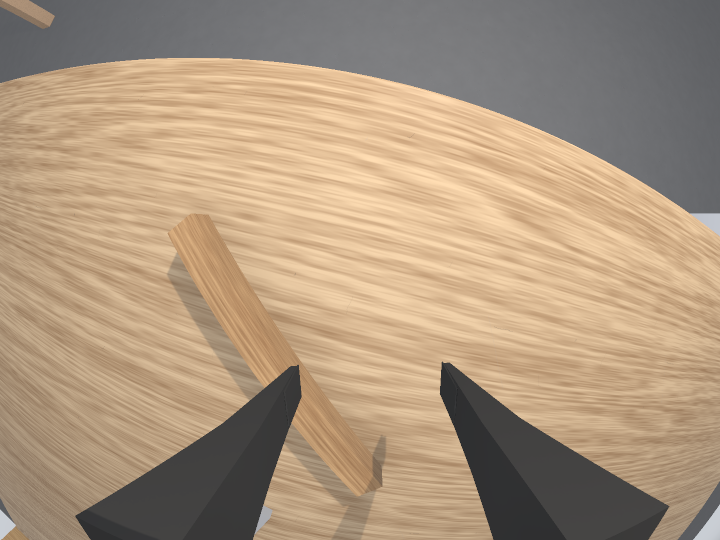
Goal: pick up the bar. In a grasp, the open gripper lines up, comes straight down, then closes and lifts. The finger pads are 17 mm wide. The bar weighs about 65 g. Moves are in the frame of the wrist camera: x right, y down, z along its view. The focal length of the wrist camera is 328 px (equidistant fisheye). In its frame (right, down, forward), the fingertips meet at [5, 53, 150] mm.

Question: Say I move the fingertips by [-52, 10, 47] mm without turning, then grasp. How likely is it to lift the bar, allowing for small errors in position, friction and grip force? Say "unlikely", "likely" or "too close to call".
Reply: likely
